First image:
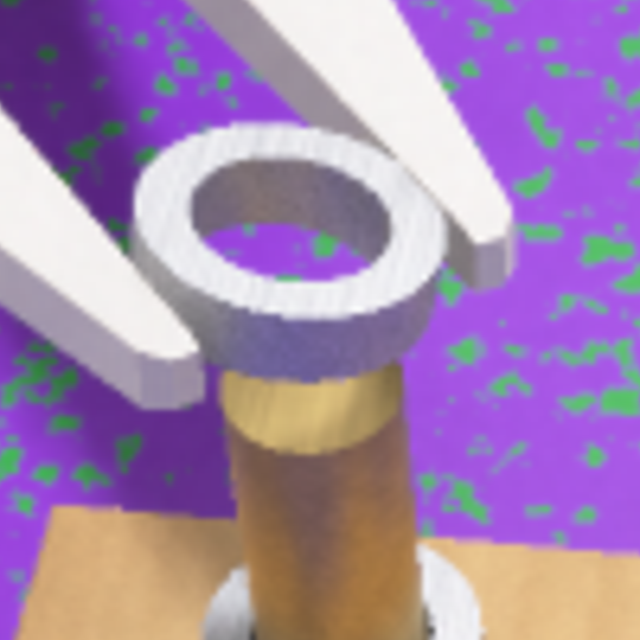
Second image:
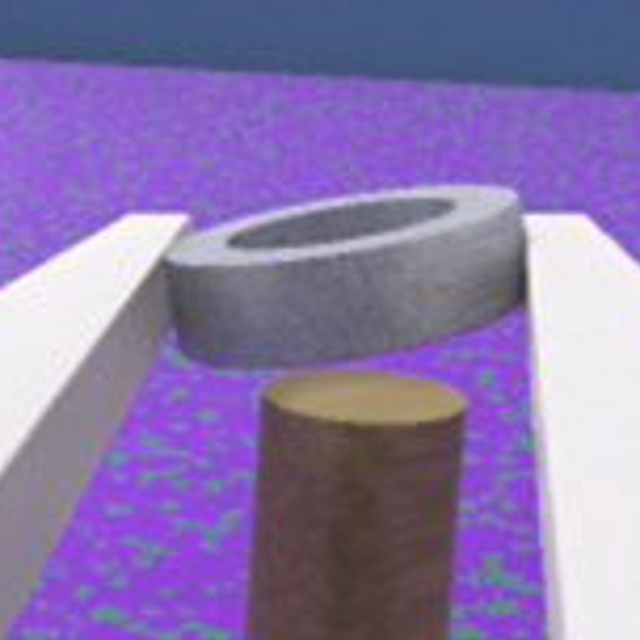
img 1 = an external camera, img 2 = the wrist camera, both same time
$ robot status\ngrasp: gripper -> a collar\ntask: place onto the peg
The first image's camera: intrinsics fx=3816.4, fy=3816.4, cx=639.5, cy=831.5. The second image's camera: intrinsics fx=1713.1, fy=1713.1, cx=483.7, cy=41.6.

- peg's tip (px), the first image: (312, 385)
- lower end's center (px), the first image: (281, 286)
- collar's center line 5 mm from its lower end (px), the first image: (289, 232)
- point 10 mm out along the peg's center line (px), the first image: (301, 289)
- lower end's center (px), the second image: (357, 318)
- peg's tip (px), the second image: (364, 394)
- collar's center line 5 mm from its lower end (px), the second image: (345, 242)
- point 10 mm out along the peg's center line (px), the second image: (375, 246)
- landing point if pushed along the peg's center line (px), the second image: (350, 412)
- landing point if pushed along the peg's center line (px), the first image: (288, 343)
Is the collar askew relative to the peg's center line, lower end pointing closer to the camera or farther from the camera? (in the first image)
closer
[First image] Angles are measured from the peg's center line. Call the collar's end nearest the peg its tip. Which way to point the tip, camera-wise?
Away from the camera.
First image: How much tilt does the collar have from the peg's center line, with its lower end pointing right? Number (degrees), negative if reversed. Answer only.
-12
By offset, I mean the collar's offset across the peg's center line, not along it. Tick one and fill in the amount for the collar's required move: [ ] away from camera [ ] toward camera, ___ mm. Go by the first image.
Toward camera, 5 mm
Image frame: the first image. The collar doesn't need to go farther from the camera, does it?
No, it doesn't.
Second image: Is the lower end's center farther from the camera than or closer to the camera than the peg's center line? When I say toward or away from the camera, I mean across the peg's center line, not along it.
closer
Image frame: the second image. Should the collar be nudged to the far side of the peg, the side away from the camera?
Yes
